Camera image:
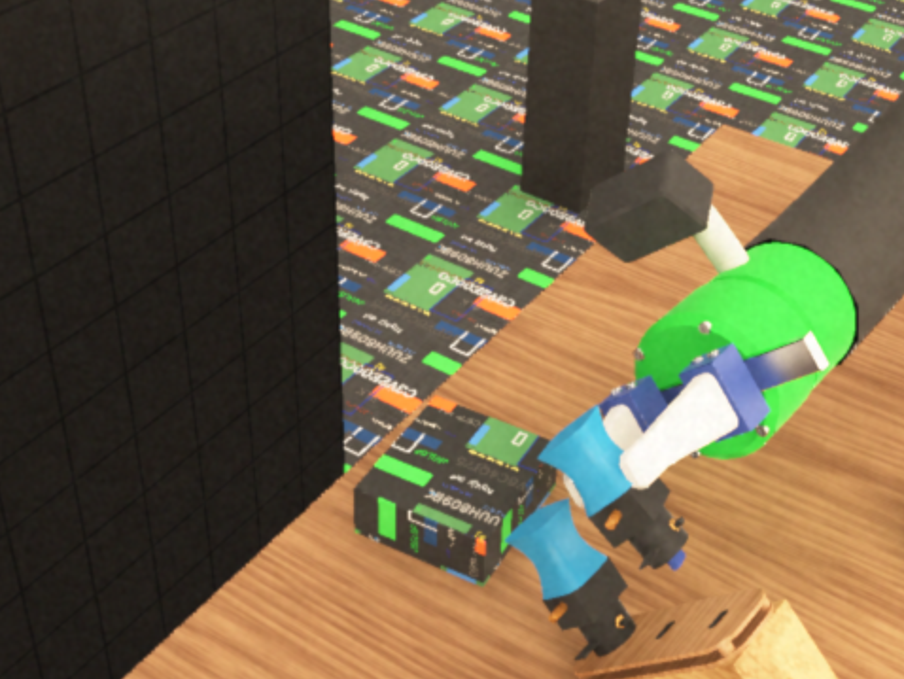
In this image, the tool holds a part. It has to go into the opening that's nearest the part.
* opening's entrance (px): (718, 619)
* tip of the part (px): (679, 562)
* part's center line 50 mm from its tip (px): (586, 454)
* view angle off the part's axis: 76°
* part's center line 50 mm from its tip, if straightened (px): (602, 444)
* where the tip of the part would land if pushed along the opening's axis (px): (716, 617)
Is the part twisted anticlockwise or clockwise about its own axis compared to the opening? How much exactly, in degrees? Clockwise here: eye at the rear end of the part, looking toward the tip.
Can't tell exactly from this view: probably between 1° clockwise and 30° anticlockwise. I'd look again from closer, or from another side.
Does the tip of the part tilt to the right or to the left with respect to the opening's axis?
right
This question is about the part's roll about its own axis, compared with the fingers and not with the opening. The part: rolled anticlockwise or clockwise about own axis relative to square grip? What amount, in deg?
Can't tell exactly from this view: somewhere between 9° anticlockwise and 39° anticlockwise. I'd look again from closer, or from another side.
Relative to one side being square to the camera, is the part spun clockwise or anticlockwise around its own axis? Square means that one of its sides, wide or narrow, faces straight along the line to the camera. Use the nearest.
clockwise
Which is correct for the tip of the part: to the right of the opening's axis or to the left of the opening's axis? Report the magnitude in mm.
left, 0.5 mm
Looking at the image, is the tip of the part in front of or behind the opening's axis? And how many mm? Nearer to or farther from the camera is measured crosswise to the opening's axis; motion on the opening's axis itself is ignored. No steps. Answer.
behind, 2.1 mm
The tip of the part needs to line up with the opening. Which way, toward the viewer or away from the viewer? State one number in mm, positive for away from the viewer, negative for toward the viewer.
-2.1
